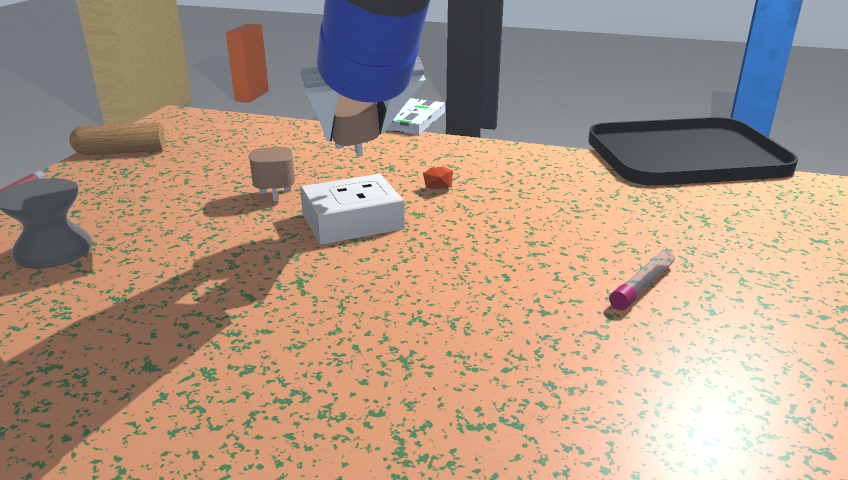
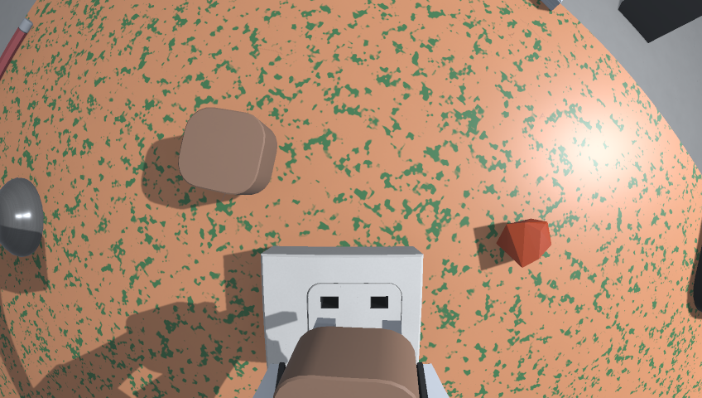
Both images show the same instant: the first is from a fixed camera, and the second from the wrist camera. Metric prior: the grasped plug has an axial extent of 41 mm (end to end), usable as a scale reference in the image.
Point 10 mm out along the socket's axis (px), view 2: [354, 330]
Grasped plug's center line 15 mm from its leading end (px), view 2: [355, 371]
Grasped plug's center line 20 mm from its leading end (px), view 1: [353, 128]
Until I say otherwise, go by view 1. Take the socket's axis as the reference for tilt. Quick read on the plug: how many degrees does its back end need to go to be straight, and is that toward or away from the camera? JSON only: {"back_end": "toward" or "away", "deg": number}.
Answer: {"back_end": "away", "deg": 10}
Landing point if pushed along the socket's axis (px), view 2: [357, 314]
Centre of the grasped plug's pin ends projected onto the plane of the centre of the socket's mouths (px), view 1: [358, 190]
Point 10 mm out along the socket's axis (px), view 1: [357, 181]
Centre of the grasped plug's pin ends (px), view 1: [356, 149]
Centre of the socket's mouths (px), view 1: [358, 192]
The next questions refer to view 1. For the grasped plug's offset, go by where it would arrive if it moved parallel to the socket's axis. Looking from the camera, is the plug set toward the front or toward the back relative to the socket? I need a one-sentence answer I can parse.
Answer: It is set toward the back.
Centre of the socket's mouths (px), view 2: [354, 322]
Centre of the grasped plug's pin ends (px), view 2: [358, 347]
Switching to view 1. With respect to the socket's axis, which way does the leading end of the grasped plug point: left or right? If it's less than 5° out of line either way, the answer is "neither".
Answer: neither
